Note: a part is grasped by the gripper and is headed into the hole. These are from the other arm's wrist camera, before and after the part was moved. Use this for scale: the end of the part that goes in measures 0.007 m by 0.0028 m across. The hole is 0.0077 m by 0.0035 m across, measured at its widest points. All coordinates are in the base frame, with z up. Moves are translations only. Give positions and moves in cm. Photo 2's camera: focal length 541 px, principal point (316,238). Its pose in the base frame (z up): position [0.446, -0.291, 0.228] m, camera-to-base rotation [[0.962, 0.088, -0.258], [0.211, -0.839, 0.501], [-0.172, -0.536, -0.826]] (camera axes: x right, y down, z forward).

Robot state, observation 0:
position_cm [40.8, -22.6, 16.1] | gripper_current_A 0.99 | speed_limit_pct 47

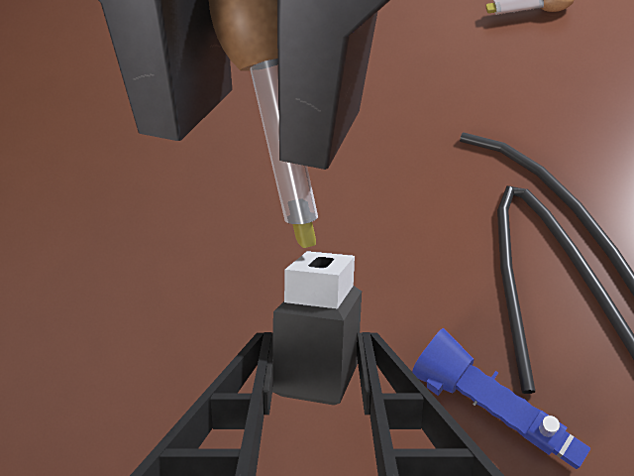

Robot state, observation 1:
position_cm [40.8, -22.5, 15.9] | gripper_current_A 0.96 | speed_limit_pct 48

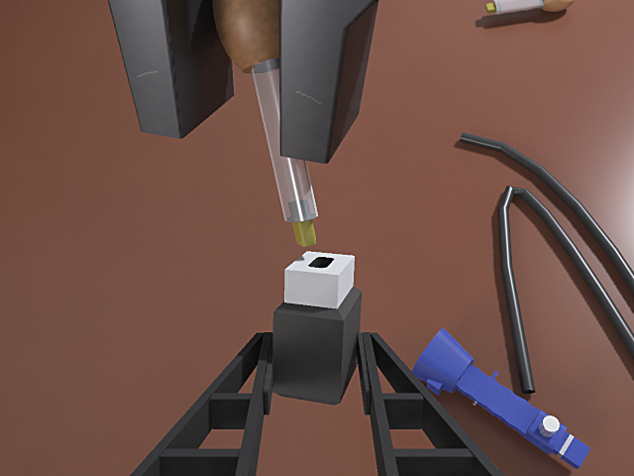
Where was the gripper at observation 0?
[40.8, -22.6, 16.1]
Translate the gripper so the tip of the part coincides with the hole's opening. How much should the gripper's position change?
[0.4, -0.4, 0.0]
